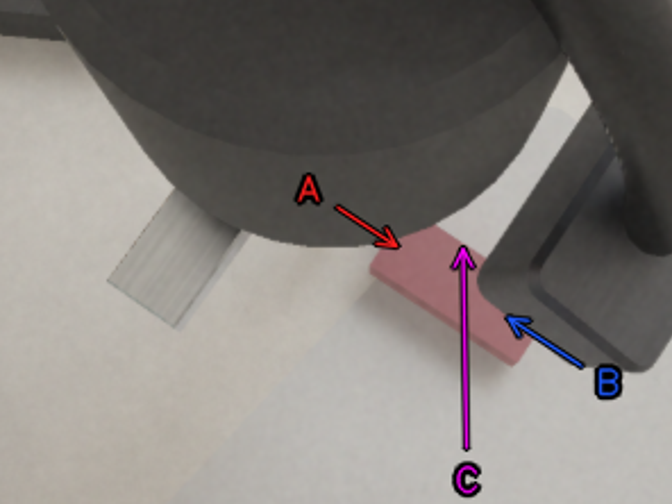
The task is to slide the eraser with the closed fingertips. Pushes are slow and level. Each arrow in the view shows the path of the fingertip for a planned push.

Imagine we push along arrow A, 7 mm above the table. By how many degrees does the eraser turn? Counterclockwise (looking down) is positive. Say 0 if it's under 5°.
0
